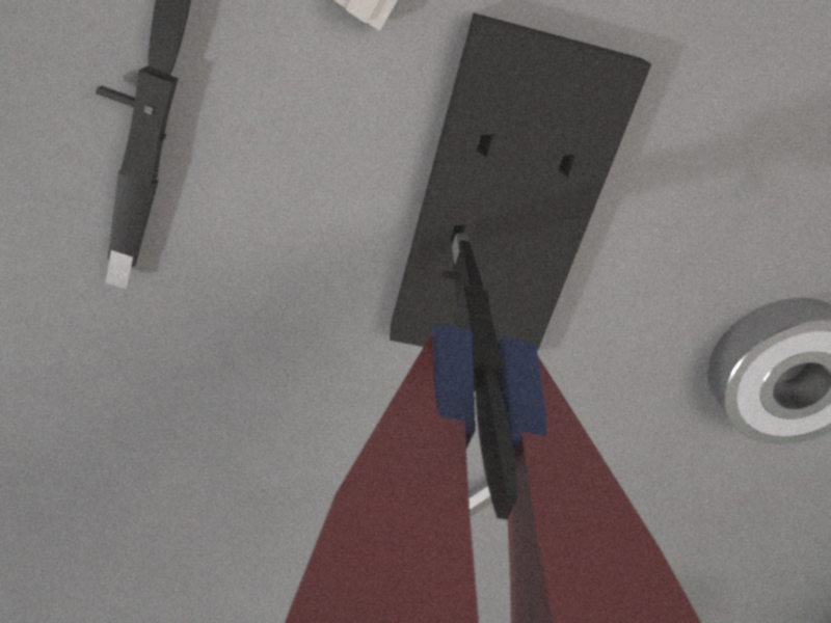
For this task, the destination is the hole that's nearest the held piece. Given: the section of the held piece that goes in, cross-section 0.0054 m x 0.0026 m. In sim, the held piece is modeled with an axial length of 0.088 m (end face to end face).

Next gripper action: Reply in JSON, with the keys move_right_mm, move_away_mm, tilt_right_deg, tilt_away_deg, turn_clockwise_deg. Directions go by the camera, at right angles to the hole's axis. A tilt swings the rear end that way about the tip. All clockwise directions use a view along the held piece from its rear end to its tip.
{"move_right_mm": 0.0, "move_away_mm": 0.0, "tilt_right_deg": 0, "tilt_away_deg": 0, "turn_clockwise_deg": 0}

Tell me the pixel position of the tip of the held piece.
[459, 241]

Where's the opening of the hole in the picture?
[457, 233]

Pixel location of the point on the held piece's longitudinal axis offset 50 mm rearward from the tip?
[479, 352]

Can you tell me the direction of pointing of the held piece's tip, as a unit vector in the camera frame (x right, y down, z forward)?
[-0.02, -0.49, 0.87]

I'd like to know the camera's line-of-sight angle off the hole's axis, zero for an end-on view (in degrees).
23.5°

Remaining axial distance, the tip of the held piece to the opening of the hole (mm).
4.6 mm

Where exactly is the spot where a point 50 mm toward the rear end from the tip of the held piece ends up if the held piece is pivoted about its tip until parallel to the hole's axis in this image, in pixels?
[479, 352]

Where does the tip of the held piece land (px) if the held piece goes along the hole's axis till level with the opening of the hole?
[457, 233]

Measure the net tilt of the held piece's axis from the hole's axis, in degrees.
0.0°

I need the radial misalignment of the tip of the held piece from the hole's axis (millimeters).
0.0 mm
